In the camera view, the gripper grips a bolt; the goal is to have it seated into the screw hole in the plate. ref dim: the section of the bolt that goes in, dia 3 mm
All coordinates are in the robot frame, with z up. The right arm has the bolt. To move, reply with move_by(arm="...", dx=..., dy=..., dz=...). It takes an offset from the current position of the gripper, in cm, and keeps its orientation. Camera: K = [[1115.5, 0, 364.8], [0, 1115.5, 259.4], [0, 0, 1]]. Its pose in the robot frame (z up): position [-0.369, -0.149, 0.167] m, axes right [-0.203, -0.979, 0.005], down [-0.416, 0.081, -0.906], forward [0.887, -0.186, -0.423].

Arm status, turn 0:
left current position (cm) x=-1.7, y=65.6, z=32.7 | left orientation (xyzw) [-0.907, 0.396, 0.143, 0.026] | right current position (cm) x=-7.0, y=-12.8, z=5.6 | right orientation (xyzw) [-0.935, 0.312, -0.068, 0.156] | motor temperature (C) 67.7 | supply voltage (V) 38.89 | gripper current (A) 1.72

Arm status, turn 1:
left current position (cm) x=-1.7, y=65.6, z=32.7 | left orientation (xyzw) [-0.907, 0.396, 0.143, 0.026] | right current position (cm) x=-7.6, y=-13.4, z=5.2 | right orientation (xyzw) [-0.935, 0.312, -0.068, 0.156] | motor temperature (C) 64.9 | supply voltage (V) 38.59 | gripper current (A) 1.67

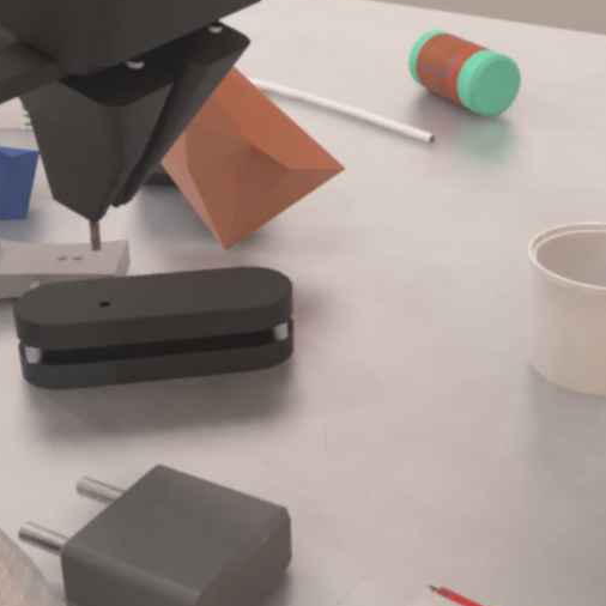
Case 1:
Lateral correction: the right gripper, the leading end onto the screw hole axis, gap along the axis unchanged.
move_by(arm="right", dx=-0.1, dy=-0.1, dz=0.0)
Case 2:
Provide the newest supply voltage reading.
38.59 V
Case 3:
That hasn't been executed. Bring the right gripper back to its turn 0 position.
move_by(arm="right", dx=0.6, dy=0.6, dz=0.4)
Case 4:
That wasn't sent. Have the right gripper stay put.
move_by(arm="right", dx=0.0, dy=0.0, dz=0.0)
